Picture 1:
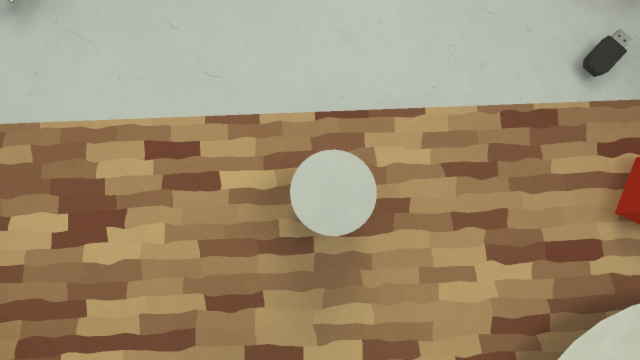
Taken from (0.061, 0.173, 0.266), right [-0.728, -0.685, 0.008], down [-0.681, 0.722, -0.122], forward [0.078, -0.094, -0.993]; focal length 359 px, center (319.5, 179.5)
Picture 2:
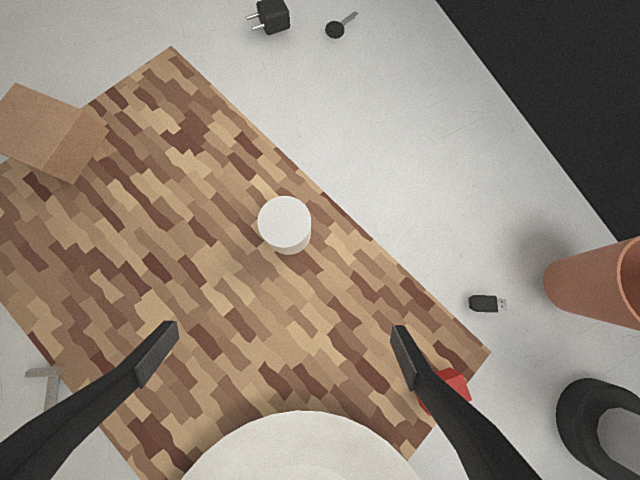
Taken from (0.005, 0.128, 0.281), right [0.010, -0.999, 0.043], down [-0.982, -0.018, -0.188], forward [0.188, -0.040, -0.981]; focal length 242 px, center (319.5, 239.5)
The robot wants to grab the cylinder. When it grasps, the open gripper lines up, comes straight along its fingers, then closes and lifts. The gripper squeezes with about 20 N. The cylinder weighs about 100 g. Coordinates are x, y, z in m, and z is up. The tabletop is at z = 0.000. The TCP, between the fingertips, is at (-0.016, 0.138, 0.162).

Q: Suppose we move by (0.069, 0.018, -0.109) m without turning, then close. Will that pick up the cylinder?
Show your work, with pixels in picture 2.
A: Open fingertips: (228, 232) and (331, 236)
Their height above the table: 0.053 m
Way in: clear.
The fingers overlap it by 0.003 m from their tips.
They meet a corner or a slope.
That's too steep for friction to hold.
Answer: No

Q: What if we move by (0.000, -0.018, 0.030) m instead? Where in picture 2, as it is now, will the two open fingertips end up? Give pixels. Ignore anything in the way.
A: (184, 345) and (468, 350)

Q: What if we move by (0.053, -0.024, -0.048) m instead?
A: (260, 238) and (398, 242)

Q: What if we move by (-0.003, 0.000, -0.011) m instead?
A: (189, 332) and (383, 335)

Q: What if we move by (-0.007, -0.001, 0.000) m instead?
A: (178, 346) and (393, 350)

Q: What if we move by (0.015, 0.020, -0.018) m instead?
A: (161, 294) and (343, 299)

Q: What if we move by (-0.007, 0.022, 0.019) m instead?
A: (88, 357) and (350, 361)

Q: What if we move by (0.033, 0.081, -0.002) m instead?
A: (16, 254) and (223, 260)
